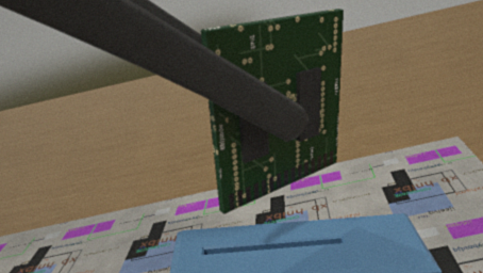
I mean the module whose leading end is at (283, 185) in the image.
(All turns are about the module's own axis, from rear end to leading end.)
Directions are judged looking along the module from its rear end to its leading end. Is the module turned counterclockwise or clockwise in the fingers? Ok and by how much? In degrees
23.2° counterclockwise
